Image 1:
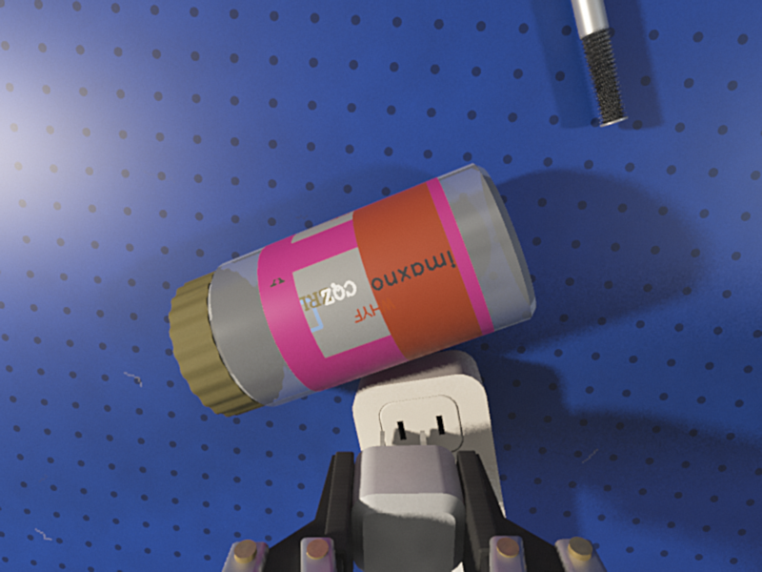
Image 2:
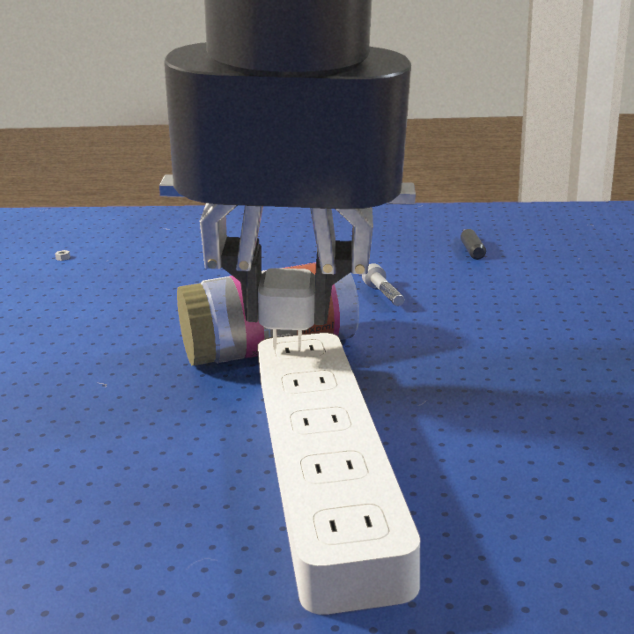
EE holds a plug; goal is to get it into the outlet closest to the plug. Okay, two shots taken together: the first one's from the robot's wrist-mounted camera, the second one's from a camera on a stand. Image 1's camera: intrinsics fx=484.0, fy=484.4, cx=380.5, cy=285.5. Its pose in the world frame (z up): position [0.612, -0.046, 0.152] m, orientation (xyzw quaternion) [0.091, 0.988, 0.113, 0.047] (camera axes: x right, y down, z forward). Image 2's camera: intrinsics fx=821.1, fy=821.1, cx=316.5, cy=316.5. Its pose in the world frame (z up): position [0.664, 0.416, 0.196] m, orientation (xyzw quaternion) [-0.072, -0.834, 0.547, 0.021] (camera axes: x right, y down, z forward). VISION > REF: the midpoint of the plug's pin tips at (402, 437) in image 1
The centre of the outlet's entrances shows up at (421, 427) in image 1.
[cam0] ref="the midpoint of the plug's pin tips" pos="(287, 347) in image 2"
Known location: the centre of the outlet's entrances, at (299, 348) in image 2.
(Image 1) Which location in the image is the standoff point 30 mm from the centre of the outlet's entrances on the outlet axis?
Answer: (422, 486)
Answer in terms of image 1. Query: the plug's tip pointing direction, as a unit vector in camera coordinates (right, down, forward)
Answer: [0.00, -0.35, 0.94]
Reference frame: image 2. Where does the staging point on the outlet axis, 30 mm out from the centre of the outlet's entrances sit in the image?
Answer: (296, 295)
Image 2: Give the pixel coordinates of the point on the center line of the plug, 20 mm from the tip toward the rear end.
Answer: (287, 314)
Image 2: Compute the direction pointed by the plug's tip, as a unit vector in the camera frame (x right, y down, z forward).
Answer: [-0.02, 0.86, 0.52]
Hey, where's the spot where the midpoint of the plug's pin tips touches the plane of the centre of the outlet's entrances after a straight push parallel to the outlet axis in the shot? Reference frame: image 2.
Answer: (287, 351)
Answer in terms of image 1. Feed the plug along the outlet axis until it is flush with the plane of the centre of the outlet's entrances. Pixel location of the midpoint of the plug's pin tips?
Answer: (402, 434)
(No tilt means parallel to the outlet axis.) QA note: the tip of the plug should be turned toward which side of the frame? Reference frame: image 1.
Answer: Right
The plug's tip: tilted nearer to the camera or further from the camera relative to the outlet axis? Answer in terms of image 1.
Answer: Nearer
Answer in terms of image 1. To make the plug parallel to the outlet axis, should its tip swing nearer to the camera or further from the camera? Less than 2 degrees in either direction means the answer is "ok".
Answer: Further
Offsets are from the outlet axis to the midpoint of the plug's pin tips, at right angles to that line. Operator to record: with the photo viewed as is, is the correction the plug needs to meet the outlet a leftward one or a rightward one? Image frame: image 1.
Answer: Rightward
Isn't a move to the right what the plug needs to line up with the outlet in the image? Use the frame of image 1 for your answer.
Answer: Yes
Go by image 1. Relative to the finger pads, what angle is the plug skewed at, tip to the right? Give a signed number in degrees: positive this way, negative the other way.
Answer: 0
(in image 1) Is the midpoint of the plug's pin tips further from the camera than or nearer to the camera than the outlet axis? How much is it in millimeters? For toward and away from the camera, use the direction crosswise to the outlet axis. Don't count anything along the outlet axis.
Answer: 2.6 mm further
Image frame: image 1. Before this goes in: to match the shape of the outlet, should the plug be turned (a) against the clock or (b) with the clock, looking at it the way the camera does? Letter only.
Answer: a
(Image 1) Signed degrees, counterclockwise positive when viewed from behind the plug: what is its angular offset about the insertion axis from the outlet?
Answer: -11
